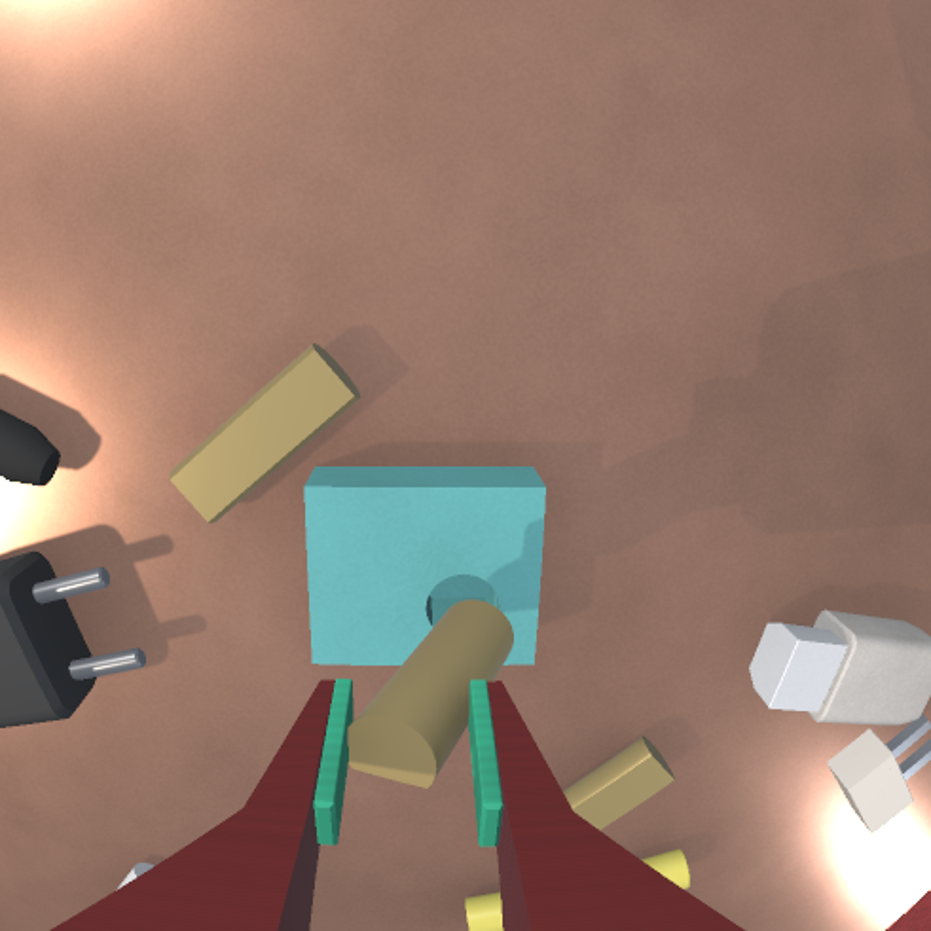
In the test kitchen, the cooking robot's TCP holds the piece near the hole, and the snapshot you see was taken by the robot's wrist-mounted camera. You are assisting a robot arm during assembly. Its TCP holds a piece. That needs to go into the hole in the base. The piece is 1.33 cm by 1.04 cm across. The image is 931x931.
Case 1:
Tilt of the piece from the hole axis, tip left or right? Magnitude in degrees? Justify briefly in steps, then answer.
Tip at [476, 634]
30 mm back along its center line: [410, 727]
If it were straight, that would be at [493, 733]
The difference has a component of 81.2 px left
At about 7.3 px/mm, that's 81.2 / 7.3 = 11.1 mm
Its rear end leans asin(11.1 / 30) = 22° that way, so its tip points right
Answer: right, 22°
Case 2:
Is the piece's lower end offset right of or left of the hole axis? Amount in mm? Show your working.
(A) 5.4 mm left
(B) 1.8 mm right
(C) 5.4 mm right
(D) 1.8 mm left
Tip at [476, 634], hole at [462, 608]
Gap along the axis ≈ 10.4 mm
Pushed straight in, it lands at [472, 608]
Its miss has a component of 9.7 px right
Scale that way ≈ 5.38 px/mm
Offset = 9.7 / 5.38 = 1.8 mm
Answer: B
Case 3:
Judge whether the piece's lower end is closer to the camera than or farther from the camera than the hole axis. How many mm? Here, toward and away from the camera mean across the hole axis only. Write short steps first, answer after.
Tip at [476, 634], hole at [462, 608]
Gap along the axis ≈ 10.4 mm
Pushed straight in, it lands at [472, 608]
Its miss has a component of 2.2 px farther from the camera
Scale that way ≈ 4.78 px/mm
Offset = 2.2 / 4.78 = 0.5 mm
Answer: farther, 0.5 mm
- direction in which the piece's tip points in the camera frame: [0.40, -0.18, 0.90]
